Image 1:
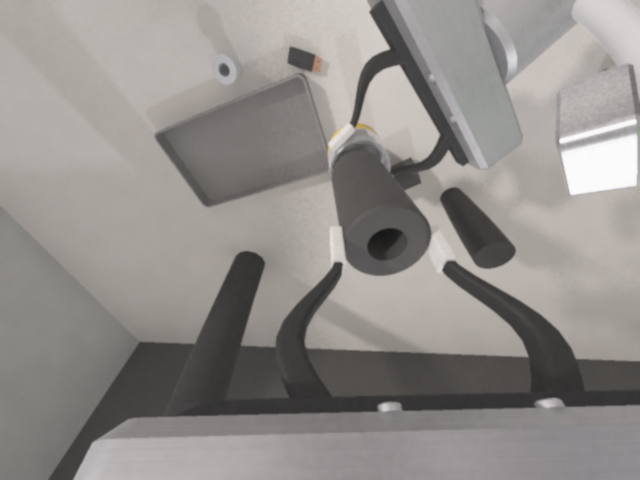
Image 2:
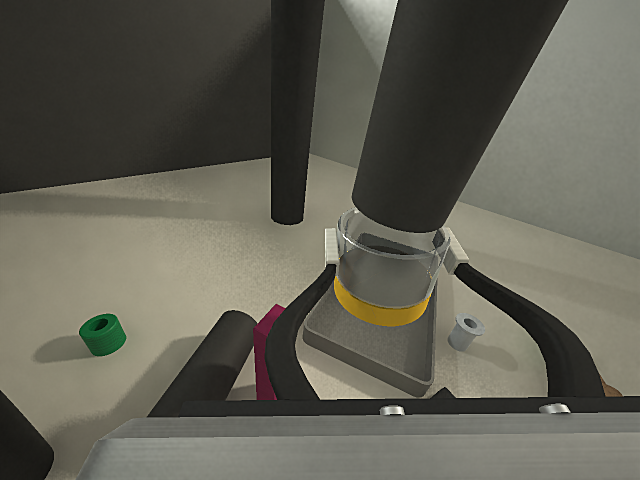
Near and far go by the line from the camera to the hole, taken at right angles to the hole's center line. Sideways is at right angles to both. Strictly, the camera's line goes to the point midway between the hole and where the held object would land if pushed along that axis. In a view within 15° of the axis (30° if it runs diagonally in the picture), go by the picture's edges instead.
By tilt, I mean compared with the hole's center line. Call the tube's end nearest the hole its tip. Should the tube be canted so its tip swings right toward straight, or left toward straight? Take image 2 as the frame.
Right
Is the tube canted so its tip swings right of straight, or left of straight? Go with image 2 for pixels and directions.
Left
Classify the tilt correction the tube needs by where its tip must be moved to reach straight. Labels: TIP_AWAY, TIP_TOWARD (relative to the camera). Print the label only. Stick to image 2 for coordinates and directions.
TIP_TOWARD
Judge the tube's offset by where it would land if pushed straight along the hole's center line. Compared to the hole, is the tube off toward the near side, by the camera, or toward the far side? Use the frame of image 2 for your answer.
Toward the far side, 3.1 mm.
